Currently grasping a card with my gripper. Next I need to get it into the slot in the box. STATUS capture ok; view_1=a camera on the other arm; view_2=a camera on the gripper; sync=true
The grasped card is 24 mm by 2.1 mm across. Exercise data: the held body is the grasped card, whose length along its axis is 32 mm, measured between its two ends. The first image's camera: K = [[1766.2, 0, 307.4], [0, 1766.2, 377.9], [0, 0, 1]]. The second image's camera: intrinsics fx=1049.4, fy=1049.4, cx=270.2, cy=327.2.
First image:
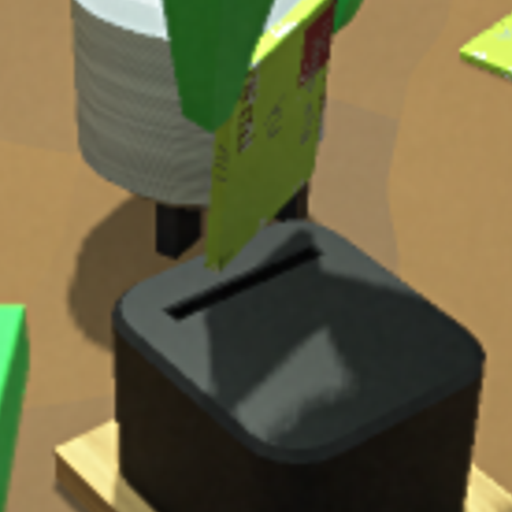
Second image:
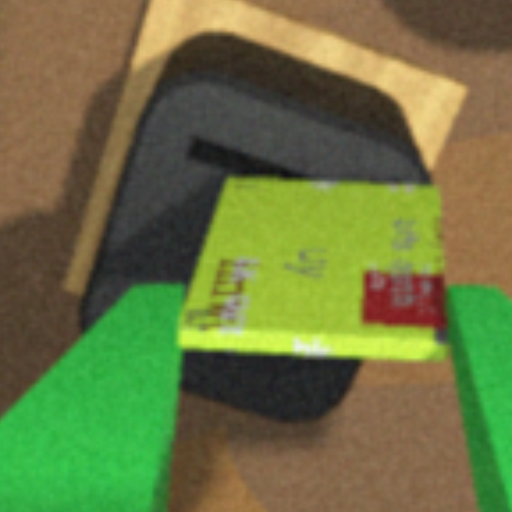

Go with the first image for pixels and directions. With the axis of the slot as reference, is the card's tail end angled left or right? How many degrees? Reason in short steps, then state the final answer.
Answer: Leading end at (260,220)
30 mm back along its center line: (279,41)
If it were straight, that would be at (266,20)
The difference has a component of 14.0 px right
At about 8.21 px/mm, that's 14.0 / 8.21 = 1.7 mm
Its tail end leans asin(1.7 / 30) = 3° that way, so its leading end points left
=> 3 degrees right
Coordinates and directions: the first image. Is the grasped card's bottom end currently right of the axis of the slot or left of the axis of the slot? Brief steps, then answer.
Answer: Leading end at (260,220), slot at (245,280)
Gap along the axis ≈ 6.4 mm
Pushed straight in, it lands at (259,258)
Its miss has a component of 13.3 px right
Scale that way ≈ 7.42 px/mm
Offset = 13.3 / 7.42 = 1.8 mm
=> Right
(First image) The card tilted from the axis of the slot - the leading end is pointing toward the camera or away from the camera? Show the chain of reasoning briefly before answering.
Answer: If it were straight, the card would be seen about 55° from end-on
It's seen about 46° from end-on
Its tail end leans 55 - 46 = 9° toward the camera, so its leading end points away from the camera
=> Away
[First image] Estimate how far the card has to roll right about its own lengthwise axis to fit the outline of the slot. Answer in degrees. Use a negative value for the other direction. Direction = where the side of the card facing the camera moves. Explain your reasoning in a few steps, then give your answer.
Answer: Across its leading end, its midline runs from (254,217) to (267,223)
Matched to the slot, that would run from (255,215) to (265,225)
So it's rolled about 20° right
=> -20
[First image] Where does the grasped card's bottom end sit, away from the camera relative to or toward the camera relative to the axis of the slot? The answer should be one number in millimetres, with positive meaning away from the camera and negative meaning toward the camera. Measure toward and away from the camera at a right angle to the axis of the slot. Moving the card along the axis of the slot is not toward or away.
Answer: 5.0
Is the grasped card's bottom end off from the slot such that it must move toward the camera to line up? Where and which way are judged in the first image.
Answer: Yes
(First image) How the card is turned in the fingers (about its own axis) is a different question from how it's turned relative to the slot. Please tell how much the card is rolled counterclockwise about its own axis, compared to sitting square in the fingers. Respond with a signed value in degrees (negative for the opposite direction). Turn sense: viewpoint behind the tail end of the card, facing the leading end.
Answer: 0
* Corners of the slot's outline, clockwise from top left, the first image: (165,309), (310,244), (321,253), (177,319)
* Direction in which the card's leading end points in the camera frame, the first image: [-0.10, 0.65, 0.75]
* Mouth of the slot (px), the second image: (286,181)
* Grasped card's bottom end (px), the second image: (332,190)
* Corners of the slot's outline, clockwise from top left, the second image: (193,137), (384,206), (376,224), (187,157)
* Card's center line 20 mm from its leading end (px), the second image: (320,277)
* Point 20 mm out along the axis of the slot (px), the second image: (287,241)
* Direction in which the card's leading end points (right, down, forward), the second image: [0.11, -0.54, 0.83]
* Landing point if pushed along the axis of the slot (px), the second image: (330,173)
